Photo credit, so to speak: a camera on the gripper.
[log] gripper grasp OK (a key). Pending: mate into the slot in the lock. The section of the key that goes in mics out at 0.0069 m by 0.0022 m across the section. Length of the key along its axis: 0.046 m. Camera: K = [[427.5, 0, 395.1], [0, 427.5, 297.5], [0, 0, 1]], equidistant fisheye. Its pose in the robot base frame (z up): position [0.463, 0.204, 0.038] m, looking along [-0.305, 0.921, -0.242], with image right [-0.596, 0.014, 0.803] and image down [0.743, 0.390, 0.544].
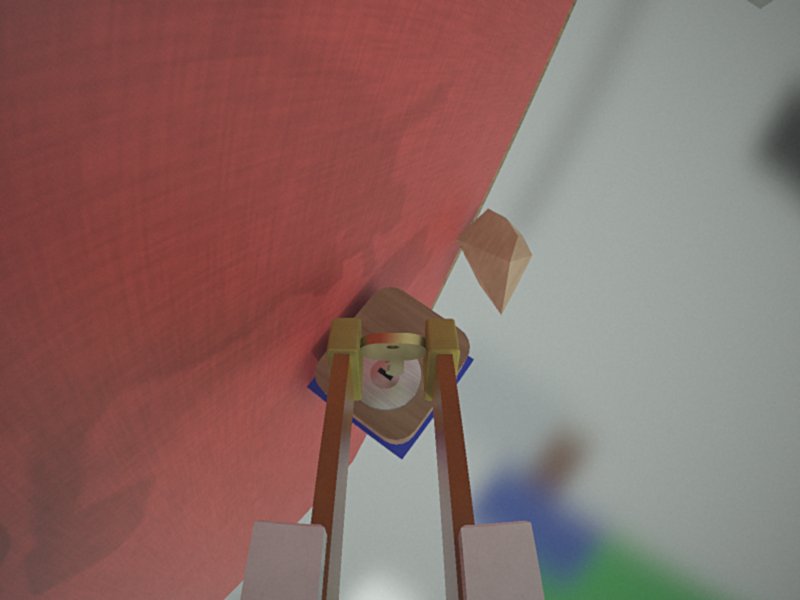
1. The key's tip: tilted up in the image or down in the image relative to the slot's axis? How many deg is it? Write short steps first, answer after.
Tip at (394, 373)
30 mm back along its center line: (393, 352)
If it were straight, that would be at (393, 352)
The difference has a component of 0.0 px up in the image
At about 2.9 px/mm, that's 0.0 / 2.9 = 0.0 mm
Its tail end leans asin(0.0 / 30) = 0° that way
Answer: 0°

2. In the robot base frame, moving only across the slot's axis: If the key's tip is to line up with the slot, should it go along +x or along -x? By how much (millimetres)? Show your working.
Move right ≈ -4.3 mm, along [-0.60, 0.00, 0.80]
Move down in the image ≈ -2.1 mm, along [0.80, 0.00, 0.60]
x: -4.3 × -0.6 + -2.1 × 0.8 = 0.9 mm
Answer: +x, 0.9 mm

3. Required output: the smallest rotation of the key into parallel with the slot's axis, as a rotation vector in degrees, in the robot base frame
[0, 0, 0]

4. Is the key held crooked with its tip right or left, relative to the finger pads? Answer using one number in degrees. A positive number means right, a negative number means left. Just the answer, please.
+1

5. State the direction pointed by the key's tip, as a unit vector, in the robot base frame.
[0.00, 1.00, 0.00]

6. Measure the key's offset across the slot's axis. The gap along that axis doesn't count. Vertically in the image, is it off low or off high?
Low

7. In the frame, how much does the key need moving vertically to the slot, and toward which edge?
2.1 mm, toward the top edge

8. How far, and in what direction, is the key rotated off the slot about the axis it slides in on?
36 degrees counterclockwise

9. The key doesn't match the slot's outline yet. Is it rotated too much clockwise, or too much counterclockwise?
It's rotated too much counterclockwise.
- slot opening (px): (385, 373)
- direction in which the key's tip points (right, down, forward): [0.01, 0.39, 0.92]
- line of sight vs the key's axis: 13°
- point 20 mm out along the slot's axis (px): (383, 362)

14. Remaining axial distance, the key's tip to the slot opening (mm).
Can't tell exactly when looking along the axis: roughly 0 to 18 mm. A look from the side would settle it.
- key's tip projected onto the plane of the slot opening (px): (395, 378)
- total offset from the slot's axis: 4.7 mm
